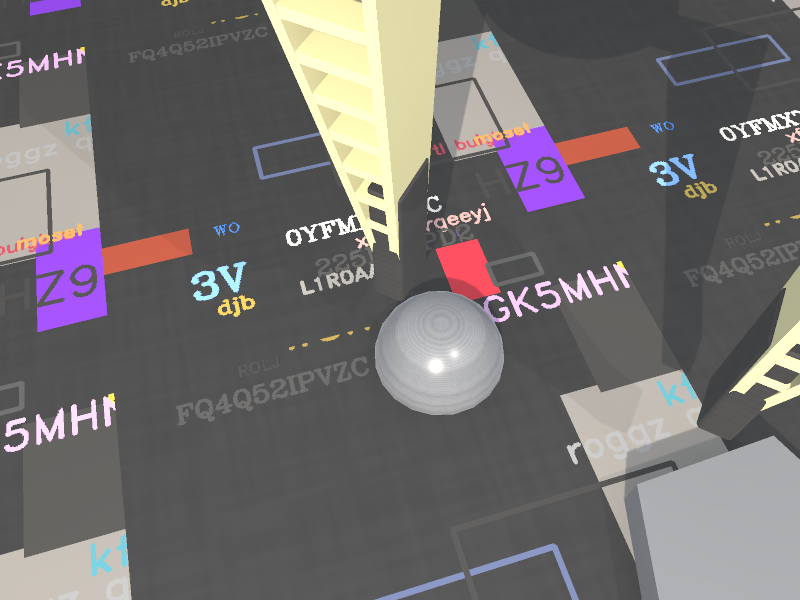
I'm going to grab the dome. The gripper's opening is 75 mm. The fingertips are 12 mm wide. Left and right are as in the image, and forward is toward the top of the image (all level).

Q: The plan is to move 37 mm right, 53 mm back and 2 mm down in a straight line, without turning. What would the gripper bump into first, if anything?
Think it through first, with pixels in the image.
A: Path of the gripper's tip: (551, 338) to (757, 563)
Height above the table: 30 mm to 28 mm
Nothing is in the way.
Answer: Nothing
